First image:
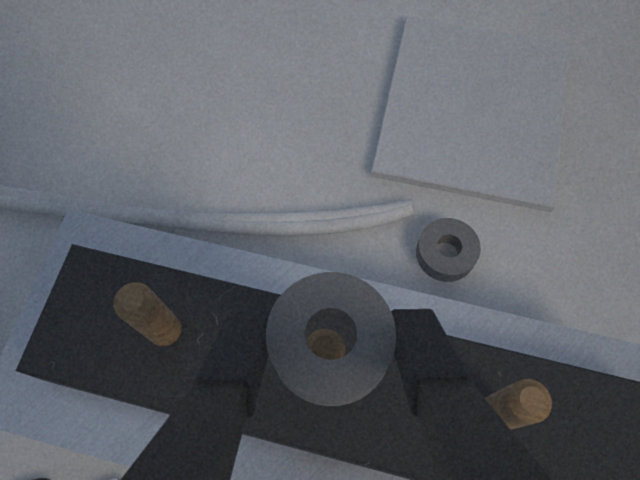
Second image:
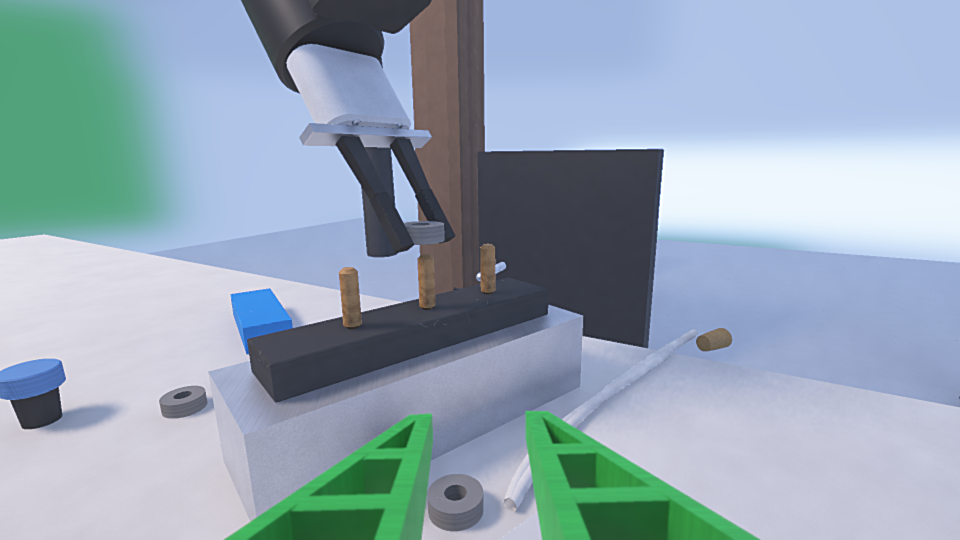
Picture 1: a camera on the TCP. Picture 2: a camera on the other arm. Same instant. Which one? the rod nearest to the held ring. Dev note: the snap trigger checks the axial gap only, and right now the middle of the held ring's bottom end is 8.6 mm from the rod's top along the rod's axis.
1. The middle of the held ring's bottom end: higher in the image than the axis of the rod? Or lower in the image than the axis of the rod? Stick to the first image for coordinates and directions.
Lower
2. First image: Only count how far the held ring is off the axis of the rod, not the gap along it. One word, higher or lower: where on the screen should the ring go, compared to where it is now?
higher
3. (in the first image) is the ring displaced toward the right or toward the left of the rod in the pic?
toward the right
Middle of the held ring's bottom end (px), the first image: (331, 343)
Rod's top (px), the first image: (324, 347)
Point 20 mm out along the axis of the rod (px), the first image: (324, 327)
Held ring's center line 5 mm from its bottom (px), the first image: (330, 338)
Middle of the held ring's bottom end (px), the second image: (421, 240)
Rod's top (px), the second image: (425, 255)
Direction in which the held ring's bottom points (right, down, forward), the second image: [0.01, 0.97, 0.24]
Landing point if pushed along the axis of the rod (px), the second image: (422, 255)
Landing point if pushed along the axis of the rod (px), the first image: (330, 351)
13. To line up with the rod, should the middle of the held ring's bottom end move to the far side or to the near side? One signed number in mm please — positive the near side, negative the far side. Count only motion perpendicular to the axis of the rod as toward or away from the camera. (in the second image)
-0.4
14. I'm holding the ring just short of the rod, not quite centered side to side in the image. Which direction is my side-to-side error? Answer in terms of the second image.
Leftward.
